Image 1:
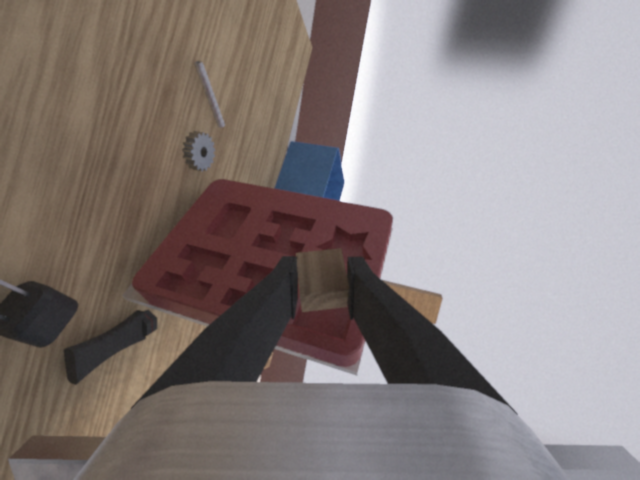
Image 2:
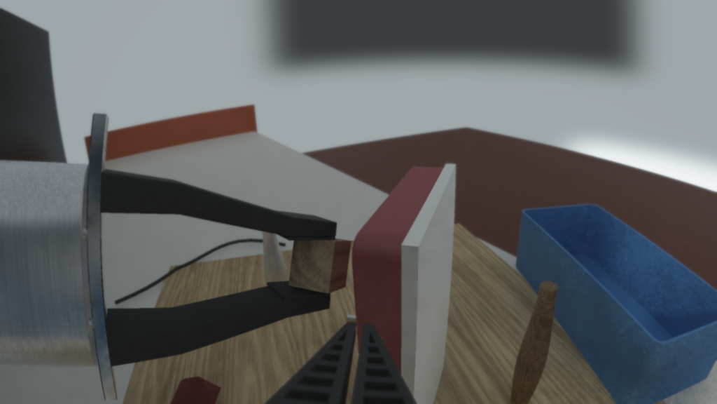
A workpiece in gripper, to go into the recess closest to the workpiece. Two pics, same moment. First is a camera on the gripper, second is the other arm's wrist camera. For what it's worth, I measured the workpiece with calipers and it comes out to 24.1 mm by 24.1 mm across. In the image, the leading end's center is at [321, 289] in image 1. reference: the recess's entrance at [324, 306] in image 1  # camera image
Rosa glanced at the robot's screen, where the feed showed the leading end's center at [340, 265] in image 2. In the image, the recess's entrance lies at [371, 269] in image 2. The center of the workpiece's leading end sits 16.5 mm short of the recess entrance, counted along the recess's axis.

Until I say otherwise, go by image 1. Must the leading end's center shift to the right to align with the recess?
Yes
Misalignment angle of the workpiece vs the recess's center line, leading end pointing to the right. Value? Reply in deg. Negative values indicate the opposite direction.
-2.1
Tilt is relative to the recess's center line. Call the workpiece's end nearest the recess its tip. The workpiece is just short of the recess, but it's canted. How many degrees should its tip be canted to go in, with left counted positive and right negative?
-2.1°
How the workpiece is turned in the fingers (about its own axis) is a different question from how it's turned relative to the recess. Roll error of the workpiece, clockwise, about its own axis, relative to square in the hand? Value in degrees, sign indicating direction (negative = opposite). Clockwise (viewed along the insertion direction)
-7.3
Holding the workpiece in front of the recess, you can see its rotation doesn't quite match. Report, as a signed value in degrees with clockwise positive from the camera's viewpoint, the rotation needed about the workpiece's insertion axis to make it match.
+25.1 degrees
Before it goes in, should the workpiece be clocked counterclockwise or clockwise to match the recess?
clockwise
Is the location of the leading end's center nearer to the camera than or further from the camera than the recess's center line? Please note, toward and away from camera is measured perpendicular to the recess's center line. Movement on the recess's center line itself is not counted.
Further
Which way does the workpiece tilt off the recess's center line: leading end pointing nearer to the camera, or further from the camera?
Further
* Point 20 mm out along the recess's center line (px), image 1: [323, 289]
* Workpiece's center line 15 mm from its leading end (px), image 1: [321, 275]
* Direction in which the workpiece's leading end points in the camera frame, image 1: [0.02, 0.59, 0.80]
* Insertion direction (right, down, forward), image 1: [0.06, 0.63, 0.77]
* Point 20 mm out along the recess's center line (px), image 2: [332, 263]
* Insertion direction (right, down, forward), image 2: [0.94, 0.07, -0.34]
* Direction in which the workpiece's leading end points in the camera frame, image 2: [0.95, 0.11, -0.29]
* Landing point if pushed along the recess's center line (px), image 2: [373, 270]
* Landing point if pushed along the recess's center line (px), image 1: [323, 303]
